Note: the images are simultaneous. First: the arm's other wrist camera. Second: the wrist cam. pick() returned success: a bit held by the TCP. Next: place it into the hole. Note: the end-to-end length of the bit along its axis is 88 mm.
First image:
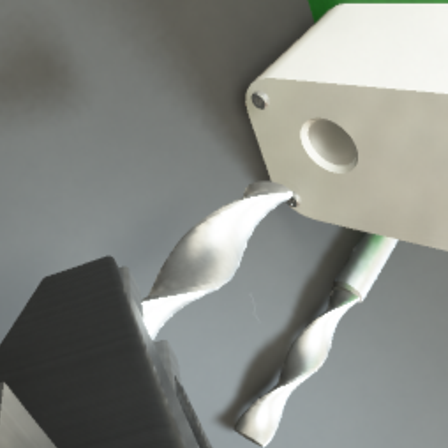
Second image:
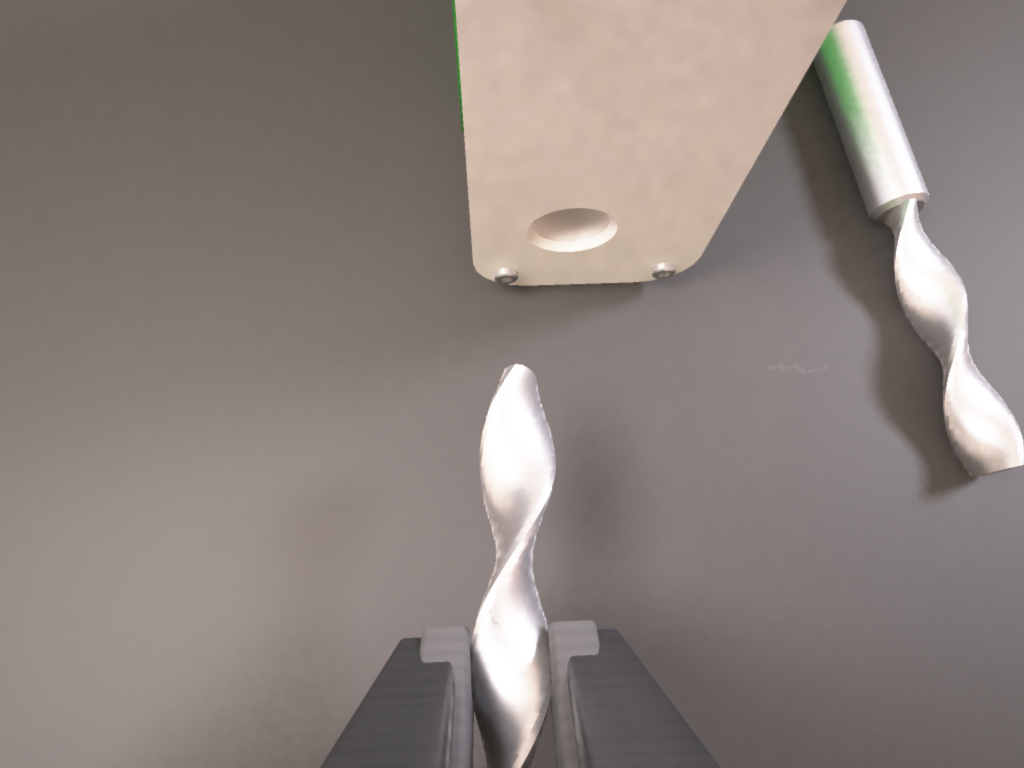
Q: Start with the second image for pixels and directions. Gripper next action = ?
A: Tilt the bit's back end 4.0° right and 5.3° away from the camera, pivoting on its leading end. Shift the bit 9 mm right and 6 mm away from the camera. Then push it straight in.
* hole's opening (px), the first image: (328, 146)
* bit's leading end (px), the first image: (268, 192)
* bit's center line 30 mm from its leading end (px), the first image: (159, 306)
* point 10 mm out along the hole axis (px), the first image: (303, 176)
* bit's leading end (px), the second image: (520, 378)
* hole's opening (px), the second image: (572, 231)
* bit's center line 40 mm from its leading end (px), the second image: (510, 693)
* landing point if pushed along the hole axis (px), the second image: (512, 215)
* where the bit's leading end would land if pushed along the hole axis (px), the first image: (341, 110)
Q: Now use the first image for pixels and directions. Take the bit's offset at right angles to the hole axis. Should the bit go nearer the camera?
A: No
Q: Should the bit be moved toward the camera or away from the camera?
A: away from the camera
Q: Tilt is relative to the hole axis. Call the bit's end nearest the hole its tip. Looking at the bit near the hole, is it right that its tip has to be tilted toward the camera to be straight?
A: Yes
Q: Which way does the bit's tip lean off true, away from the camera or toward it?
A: Away
